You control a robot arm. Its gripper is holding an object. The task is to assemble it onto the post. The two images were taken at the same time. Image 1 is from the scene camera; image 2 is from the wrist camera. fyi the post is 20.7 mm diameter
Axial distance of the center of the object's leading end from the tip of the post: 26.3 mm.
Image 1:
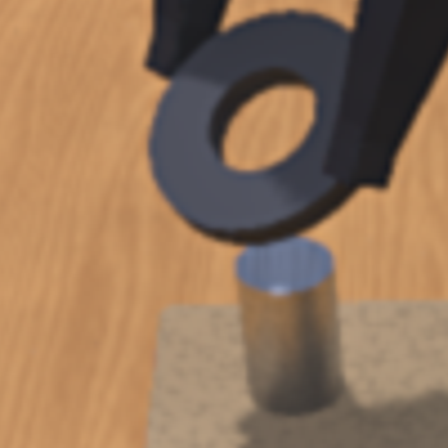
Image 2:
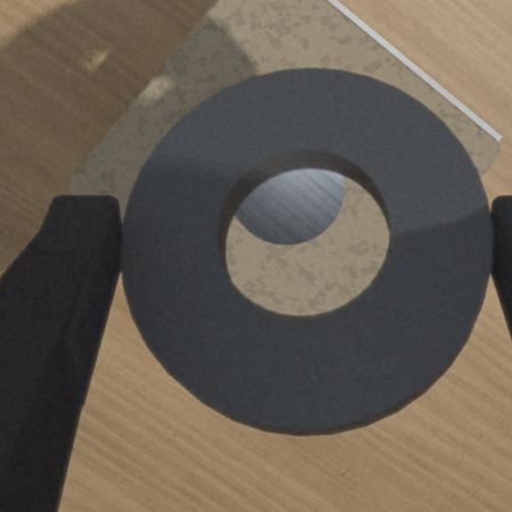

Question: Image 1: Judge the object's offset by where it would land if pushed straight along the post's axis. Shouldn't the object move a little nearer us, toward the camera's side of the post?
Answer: Yes
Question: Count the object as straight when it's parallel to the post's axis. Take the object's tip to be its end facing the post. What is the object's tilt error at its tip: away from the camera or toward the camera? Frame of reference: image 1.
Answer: The tip is off by 22° away from the camera.
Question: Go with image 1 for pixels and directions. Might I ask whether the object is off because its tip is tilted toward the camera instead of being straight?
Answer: No
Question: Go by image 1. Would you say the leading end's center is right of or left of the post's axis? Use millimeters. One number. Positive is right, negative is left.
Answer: 1
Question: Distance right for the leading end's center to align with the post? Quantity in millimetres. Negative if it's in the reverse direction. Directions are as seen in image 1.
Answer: -1
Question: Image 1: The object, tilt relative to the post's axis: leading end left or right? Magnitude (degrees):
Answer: right, 23 degrees
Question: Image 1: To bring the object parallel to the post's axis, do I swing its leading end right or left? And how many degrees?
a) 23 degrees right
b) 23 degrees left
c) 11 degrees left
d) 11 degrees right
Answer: b
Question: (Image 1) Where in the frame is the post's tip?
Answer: [284, 264]
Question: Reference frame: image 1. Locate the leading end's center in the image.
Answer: [276, 136]
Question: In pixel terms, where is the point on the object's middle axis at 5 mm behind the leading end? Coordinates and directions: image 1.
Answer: [265, 123]
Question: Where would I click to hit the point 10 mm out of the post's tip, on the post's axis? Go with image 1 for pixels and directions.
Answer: [280, 223]
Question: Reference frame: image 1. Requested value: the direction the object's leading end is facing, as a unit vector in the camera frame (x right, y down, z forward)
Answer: [0.31, 0.34, 0.89]
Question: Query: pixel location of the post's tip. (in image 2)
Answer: [285, 186]
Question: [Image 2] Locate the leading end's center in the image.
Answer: [307, 244]
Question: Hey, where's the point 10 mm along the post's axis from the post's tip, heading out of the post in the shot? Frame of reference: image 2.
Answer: [281, 195]
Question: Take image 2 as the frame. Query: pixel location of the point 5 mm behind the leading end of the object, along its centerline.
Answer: [303, 233]
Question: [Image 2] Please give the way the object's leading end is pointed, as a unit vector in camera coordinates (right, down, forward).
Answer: [0.11, 0.51, 0.86]
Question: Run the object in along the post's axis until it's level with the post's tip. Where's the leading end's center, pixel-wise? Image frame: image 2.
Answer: [313, 211]
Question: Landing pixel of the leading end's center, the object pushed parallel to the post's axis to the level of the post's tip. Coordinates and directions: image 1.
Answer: [287, 246]
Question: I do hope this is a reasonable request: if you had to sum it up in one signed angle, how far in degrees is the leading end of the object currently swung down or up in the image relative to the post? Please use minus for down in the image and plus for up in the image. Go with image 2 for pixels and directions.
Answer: -31°
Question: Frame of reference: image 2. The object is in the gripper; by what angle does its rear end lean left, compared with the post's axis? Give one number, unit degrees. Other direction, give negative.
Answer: 3
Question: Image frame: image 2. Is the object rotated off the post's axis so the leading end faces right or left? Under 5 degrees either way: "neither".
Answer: neither
